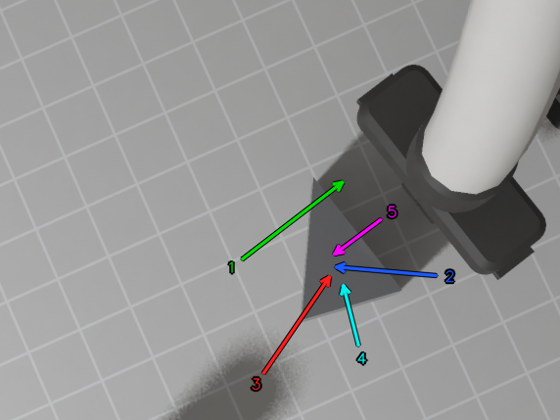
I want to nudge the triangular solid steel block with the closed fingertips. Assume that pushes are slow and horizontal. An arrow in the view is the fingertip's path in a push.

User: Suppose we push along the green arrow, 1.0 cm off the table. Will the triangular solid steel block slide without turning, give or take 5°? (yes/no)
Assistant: no
